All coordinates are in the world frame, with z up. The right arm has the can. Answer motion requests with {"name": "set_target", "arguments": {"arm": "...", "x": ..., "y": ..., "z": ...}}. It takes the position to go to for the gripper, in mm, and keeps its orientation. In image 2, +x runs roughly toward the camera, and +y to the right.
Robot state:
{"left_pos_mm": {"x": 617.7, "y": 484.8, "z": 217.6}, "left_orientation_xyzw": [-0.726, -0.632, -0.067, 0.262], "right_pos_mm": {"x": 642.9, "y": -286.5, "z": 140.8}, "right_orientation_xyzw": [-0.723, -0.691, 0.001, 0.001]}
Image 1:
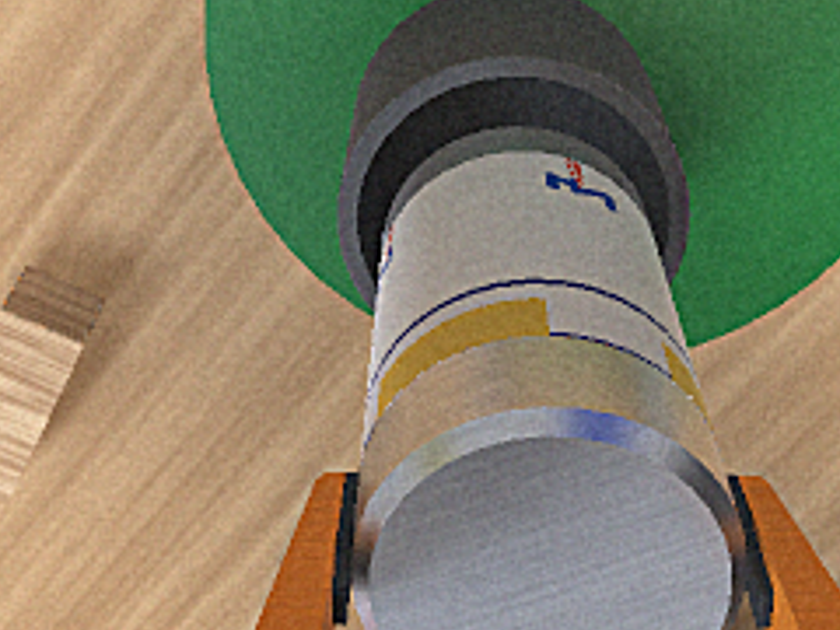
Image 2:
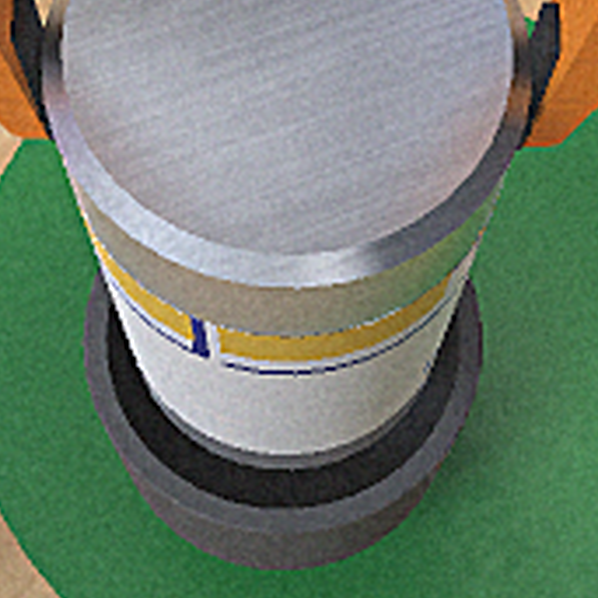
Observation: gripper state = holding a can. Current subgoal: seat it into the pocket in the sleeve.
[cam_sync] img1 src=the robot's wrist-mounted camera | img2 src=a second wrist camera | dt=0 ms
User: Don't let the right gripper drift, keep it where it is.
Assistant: {"name": "set_target", "arguments": {"arm": "right", "x": 642.9, "y": -286.5, "z": 140.8}}
